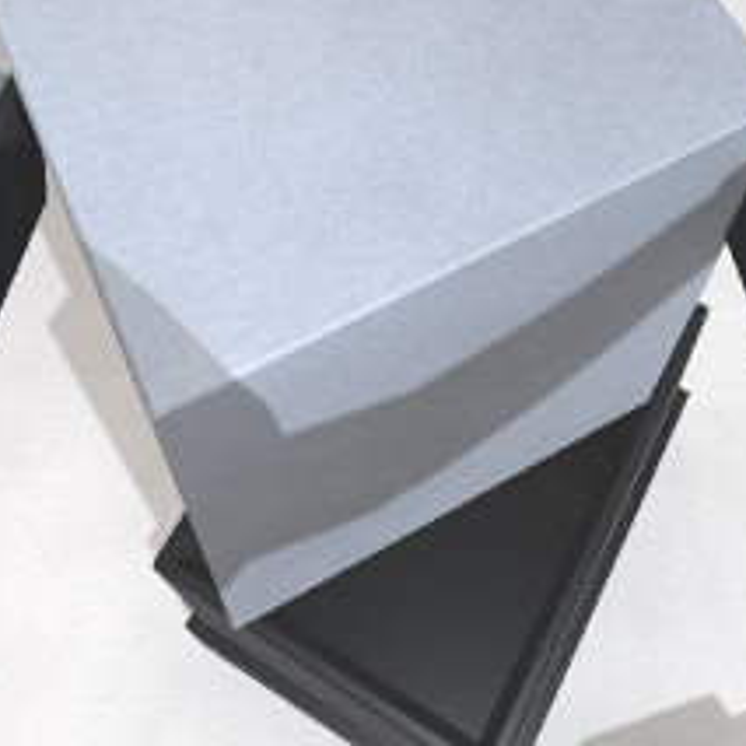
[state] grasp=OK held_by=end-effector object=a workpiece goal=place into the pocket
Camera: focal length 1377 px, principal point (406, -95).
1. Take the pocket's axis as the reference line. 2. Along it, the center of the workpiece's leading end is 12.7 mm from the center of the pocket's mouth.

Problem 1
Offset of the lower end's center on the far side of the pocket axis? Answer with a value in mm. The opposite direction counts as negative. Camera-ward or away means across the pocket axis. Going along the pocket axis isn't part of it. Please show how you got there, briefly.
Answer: Lower end at (376, 362), pocket at (443, 430)
Gap along the axis ≈ 12.7 mm
Pushed straight in, it lands at (381, 393)
Its miss has a component of 44.5 px to the far side
Scale that way ≈ 7.72 px/mm
Offset = 44.5 / 7.72 = 5.8 mm
Final answer: 5.8
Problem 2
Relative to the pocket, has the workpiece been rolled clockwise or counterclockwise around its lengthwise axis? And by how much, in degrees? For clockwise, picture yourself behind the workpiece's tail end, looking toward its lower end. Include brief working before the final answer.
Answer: Across its lower end, its midline runs from (169, 468) to (564, 266)
Matched to the pocket, that would run from (253, 571) to (480, 188)
So it's rolled about 33° clockwise
Final answer: clockwise, 33°
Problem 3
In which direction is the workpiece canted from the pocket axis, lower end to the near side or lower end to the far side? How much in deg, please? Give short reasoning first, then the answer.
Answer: If it were straight, the workpiece would be seen about 18° from end-on
It's seen about 19° from end-on
Its tail end leans 19 - 18 = 1° to the far side, so its lower end points to the near side
Final answer: near side, 1°
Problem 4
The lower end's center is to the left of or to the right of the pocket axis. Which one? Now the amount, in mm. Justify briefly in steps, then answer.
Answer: Lower end at (376, 362), pocket at (443, 430)
Gap along the axis ≈ 12.7 mm
Pushed straight in, it lands at (381, 393)
Its miss has a component of 57.1 px left
Scale that way ≈ 7.54 px/mm
Offset = 57.1 / 7.54 = 7.6 mm
Final answer: left, 7.6 mm
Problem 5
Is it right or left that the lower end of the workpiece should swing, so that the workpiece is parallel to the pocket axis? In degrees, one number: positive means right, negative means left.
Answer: 4
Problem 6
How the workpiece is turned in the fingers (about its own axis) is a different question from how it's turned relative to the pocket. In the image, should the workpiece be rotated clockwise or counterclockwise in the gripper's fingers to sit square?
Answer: clockwise
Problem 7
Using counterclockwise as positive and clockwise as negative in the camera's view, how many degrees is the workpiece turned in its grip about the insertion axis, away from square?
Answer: +28°
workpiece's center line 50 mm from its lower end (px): (379, 184)
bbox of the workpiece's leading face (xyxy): [111, 147, 648, 631]
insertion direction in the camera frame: [0.04, 0.59, 0.81]
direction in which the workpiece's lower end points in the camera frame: [-0.02, 0.61, 0.79]
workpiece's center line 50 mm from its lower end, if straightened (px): (348, 199)
